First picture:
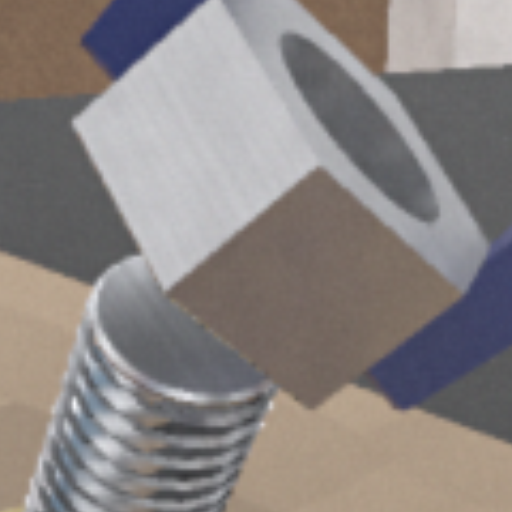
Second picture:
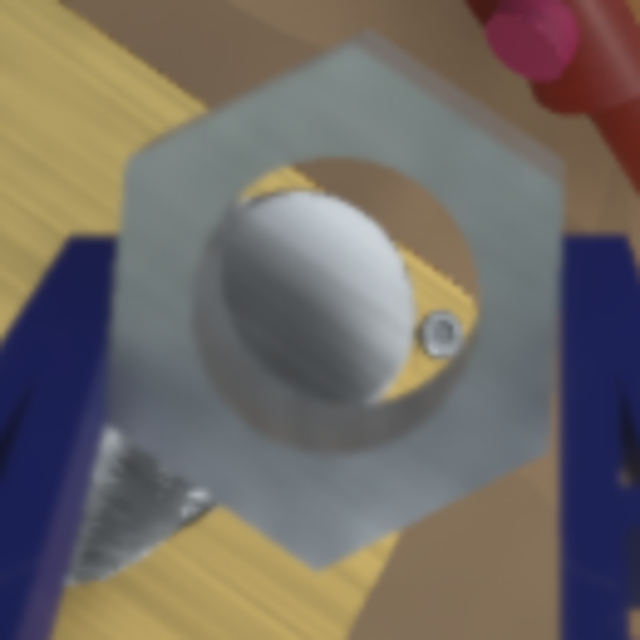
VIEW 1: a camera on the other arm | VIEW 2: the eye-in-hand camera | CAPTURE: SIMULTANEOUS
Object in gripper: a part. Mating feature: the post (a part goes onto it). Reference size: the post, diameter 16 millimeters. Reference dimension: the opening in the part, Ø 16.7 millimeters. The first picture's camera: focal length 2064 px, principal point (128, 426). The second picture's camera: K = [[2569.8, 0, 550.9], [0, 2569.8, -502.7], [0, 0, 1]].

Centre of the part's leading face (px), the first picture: (215, 246)
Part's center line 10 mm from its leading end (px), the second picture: (340, 294)
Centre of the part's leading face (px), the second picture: (353, 266)
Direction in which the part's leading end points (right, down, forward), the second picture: [0.00, 0.13, 0.99]
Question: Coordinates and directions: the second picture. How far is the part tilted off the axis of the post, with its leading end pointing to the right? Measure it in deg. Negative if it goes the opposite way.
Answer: +21.6
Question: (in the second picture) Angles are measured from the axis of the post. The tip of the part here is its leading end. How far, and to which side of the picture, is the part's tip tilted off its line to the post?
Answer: 21.6° to the right
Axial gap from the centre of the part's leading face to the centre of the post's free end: 7.9 mm
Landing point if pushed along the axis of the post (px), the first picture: (187, 322)
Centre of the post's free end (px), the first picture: (191, 321)
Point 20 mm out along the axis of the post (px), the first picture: (266, 119)
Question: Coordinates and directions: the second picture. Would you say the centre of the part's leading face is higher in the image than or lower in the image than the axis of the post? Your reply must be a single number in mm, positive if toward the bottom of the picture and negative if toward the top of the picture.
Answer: -0.3
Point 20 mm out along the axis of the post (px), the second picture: (421, 215)
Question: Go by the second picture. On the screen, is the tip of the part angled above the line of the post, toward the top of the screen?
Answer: Yes
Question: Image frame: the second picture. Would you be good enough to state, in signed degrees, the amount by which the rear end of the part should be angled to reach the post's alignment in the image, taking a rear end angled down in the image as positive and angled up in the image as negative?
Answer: -25.4°
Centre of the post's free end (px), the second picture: (308, 303)
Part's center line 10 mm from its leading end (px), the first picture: (321, 159)
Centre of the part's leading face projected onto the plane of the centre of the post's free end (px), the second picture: (311, 299)
